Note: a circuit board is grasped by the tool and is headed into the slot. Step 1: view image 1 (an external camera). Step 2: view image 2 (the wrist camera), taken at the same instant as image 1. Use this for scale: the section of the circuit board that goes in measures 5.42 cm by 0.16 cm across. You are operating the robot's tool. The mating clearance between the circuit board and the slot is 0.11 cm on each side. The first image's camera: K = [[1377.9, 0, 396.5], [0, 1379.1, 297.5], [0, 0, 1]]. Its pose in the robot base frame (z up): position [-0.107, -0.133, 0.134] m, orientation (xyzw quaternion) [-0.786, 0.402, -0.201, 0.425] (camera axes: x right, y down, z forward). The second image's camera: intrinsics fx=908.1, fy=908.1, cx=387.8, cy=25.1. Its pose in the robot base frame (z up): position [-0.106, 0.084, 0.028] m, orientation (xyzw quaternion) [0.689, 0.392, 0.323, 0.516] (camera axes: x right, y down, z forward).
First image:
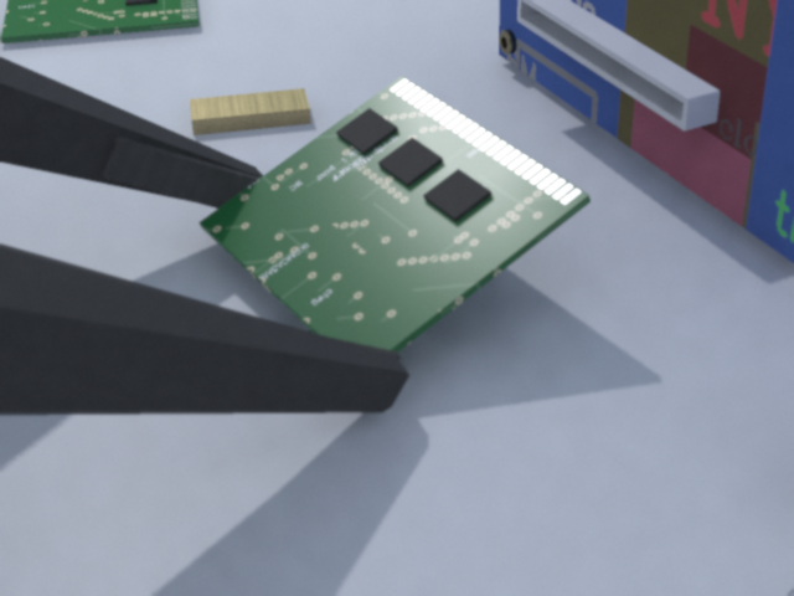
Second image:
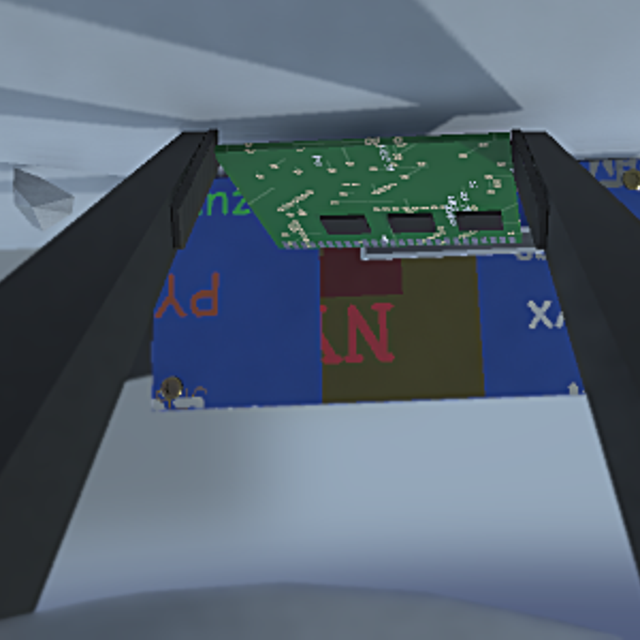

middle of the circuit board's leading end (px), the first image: (489, 133)
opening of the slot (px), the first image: (595, 56)
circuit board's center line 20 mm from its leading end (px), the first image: (402, 199)
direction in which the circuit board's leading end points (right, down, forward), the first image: [0.77, -0.59, 0.23]
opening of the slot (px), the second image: (474, 242)
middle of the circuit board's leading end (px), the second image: (398, 242)
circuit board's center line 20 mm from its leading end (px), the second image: (383, 206)
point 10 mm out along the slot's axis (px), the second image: (476, 240)
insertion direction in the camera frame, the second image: [0.04, 0.26, 0.97]
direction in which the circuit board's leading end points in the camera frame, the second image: [0.16, 0.57, 0.81]
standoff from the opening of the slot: 34.6 mm
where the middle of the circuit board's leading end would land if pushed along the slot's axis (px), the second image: (402, 246)
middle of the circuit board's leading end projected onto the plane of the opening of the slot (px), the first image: (651, 91)
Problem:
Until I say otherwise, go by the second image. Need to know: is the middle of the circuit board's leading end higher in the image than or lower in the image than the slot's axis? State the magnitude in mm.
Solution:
1.1 mm lower
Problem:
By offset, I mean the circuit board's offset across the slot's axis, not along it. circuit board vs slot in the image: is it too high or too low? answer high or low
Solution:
low
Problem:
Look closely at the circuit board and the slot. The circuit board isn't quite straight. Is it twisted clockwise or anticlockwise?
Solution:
clockwise
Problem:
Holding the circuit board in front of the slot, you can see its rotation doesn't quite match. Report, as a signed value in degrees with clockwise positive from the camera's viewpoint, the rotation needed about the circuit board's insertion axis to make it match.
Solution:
-2 degrees
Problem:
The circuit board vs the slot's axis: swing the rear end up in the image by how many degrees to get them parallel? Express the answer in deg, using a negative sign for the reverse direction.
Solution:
-20
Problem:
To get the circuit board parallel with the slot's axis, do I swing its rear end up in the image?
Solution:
no
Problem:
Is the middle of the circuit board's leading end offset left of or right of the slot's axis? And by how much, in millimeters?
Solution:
18.6 mm left
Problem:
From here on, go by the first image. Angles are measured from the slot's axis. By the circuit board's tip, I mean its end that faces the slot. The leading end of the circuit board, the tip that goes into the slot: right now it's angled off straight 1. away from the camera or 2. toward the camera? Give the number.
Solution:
2
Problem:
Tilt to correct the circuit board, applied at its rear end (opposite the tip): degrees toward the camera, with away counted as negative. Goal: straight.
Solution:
5°
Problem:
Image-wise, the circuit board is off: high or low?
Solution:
Low
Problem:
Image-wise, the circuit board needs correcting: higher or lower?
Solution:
Higher
